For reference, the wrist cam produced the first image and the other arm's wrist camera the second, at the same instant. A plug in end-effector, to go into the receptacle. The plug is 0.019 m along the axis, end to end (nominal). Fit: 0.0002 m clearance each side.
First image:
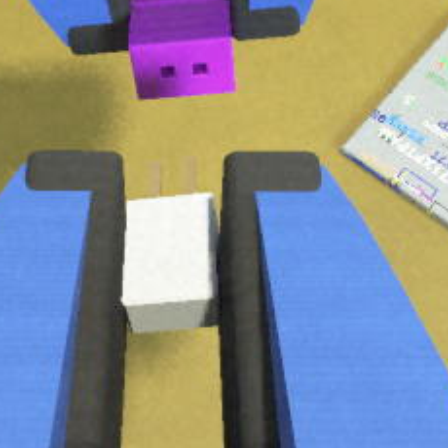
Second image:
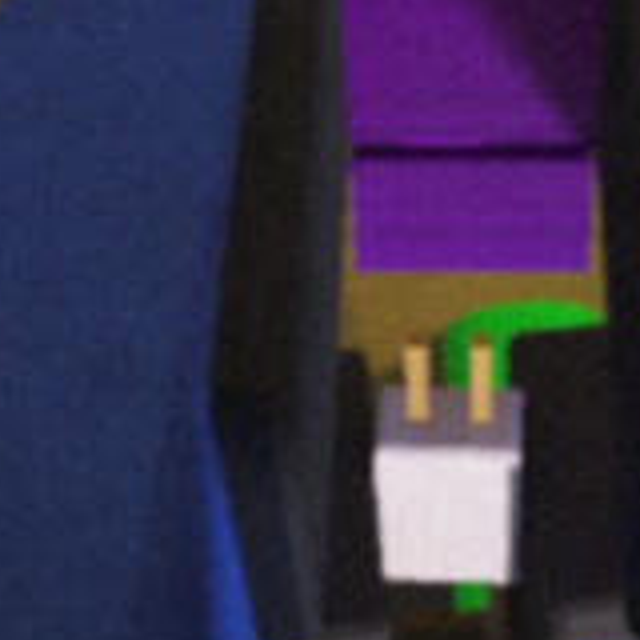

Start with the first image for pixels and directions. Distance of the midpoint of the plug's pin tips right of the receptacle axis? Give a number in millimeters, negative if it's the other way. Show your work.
Tip at (173, 163), receptacle at (183, 71)
Gap along the axis ≈ 11.8 mm
Pushed straight in, it lands at (173, 89)
Its miss has a component of 9.6 px left
Scale that way ≈ 9.12 px/mm
Offset = 9.6 / 9.12 = 1.1 mm
Final answer: -1.1
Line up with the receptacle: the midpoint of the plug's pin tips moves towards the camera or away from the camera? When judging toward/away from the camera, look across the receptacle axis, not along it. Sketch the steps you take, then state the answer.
The first image: tip at (173, 163), receptacle at (183, 71)
The second image: tip at (448, 340), receptacle at (472, 218)
Let g be the gap along the axis, d the offset away from the first image's camera, and s the offset to the right in the first image
s ≈ -1.1 mm
In the first image it looks 9.1 mm out along the axis: 0.6 g + 0.8 d + 0.01 s = 9.1
In the second image it looks 6.4 mm out along the axis: 0.69 g - 0.72 d - 0.08 s = 6.4
Solving: g = 11.8 mm, d = 2.5 mm
Final answer: Towards
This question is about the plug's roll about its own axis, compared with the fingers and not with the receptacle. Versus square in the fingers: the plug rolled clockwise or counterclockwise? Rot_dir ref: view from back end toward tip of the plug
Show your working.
Across its tip, its midline runs from (151, 165) to (196, 160)
Square in the fingers, that would run from (150, 163) to (196, 163)
So it's rolled about 8° counterclockwise
Final answer: Counterclockwise
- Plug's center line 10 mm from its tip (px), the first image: (173, 238)
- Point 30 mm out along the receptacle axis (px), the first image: (185, 293)
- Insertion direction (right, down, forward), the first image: [0.00, -0.67, 0.74]
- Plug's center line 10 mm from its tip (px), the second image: (450, 457)
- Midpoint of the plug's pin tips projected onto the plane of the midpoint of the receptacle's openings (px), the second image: (446, 183)
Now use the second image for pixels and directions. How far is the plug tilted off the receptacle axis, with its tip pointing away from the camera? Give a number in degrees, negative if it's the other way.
0
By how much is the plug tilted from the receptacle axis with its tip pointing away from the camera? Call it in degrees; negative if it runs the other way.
0
